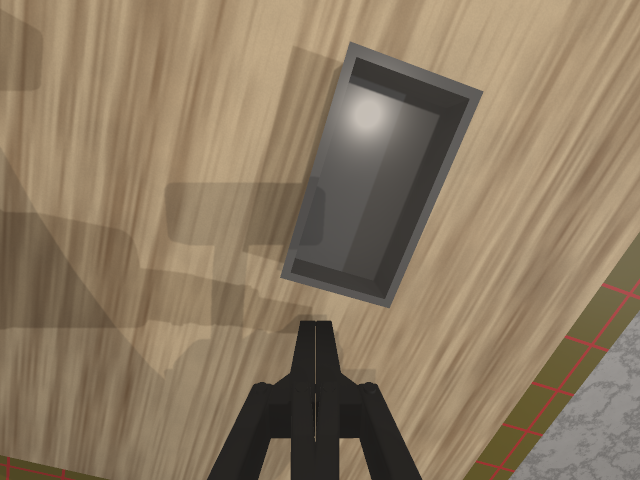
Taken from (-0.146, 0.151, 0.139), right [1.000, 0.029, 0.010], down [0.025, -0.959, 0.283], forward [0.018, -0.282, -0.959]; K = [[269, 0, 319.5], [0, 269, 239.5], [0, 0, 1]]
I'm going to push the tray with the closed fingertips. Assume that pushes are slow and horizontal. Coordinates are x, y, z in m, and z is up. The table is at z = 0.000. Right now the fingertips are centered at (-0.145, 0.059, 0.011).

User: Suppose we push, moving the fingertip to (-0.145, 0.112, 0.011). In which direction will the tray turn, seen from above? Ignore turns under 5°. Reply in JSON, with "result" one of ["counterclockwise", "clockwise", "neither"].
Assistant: {"result": "clockwise"}

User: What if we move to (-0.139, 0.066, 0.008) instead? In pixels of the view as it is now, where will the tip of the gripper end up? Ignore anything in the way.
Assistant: (325, 321)

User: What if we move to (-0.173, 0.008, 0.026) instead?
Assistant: (263, 430)

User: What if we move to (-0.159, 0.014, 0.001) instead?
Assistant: (291, 385)
